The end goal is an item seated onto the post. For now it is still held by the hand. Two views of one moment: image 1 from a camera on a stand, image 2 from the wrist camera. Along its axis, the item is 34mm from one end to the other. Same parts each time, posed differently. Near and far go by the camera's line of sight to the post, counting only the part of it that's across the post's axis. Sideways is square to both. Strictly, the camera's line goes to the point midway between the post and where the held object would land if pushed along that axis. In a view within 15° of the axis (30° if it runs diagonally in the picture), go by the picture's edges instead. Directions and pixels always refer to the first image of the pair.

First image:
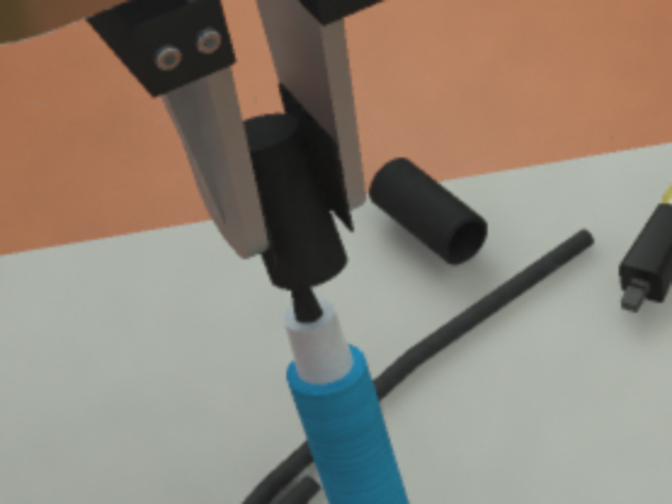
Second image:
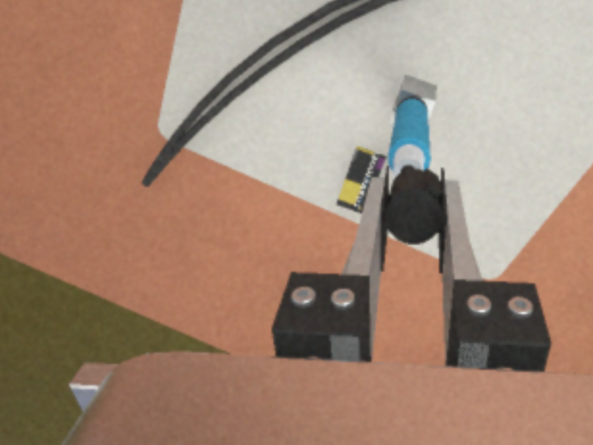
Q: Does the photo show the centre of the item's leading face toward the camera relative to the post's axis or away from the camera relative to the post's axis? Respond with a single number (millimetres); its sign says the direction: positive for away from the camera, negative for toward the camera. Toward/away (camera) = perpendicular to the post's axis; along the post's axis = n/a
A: -2

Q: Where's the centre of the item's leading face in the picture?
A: [309, 270]

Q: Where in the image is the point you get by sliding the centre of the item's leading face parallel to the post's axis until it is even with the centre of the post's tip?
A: [312, 279]

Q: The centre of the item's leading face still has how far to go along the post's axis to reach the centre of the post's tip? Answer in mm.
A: 3 mm

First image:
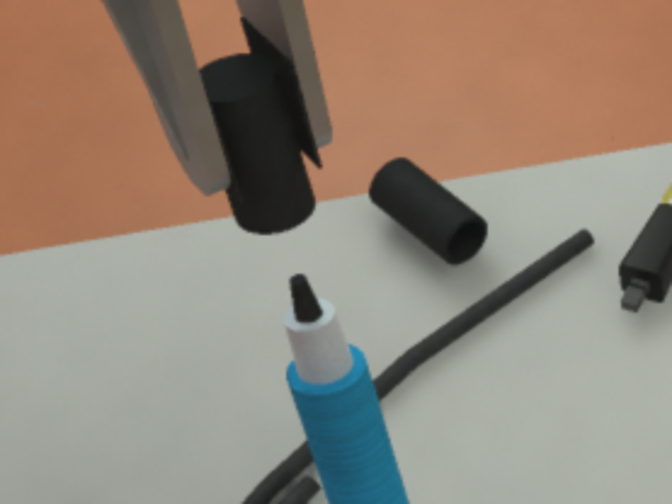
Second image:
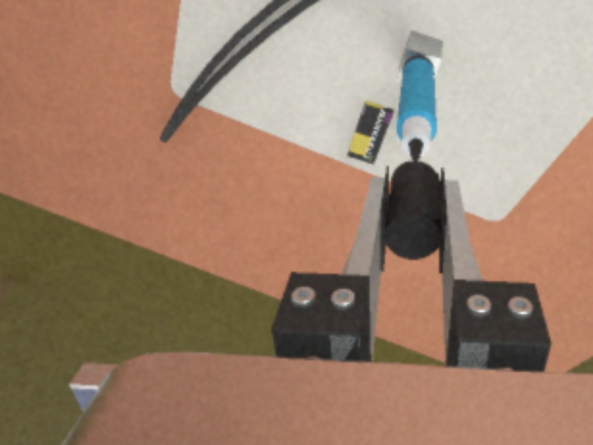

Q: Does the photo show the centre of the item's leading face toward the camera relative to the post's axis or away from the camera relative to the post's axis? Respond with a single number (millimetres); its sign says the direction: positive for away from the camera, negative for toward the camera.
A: 0

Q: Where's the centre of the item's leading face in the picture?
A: [275, 210]

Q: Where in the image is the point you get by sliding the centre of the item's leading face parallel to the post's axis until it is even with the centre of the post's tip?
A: [297, 279]

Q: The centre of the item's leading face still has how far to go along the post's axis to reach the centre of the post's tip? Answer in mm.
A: 19 mm
